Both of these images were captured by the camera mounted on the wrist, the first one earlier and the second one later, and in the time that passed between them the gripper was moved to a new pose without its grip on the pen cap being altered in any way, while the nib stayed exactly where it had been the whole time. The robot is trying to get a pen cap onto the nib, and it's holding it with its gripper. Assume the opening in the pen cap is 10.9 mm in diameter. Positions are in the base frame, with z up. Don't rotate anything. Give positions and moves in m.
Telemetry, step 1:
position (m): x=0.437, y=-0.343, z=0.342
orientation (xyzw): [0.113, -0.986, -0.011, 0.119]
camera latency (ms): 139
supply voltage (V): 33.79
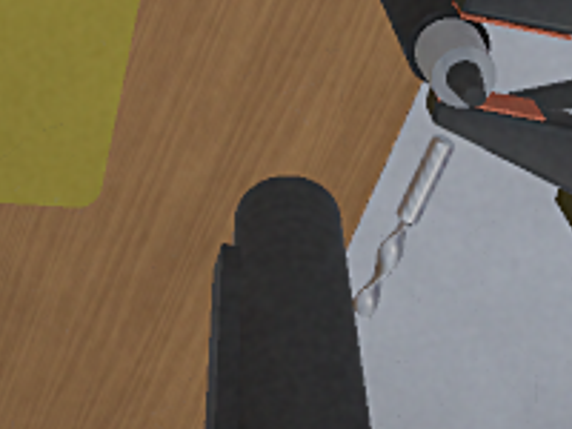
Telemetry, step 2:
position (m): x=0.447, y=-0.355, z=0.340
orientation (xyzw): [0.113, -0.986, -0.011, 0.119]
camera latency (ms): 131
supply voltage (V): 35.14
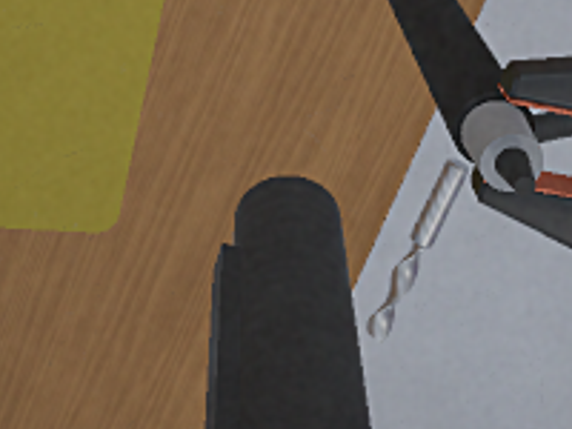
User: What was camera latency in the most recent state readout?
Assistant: 131 ms
